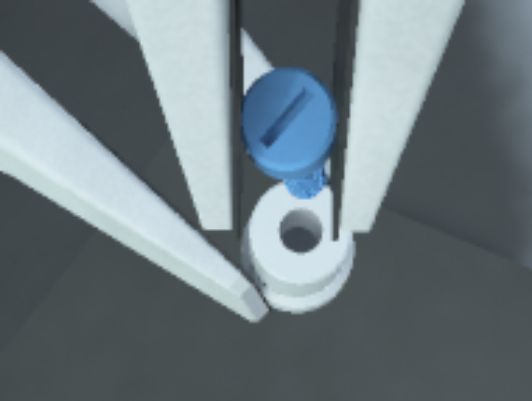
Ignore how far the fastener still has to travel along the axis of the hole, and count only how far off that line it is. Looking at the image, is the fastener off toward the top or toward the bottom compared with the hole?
It's off toward the top of the image.
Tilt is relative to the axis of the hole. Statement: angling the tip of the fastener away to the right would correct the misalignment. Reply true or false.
false
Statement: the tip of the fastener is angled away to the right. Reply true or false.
true
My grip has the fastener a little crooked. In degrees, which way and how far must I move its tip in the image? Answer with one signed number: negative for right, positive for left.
6°
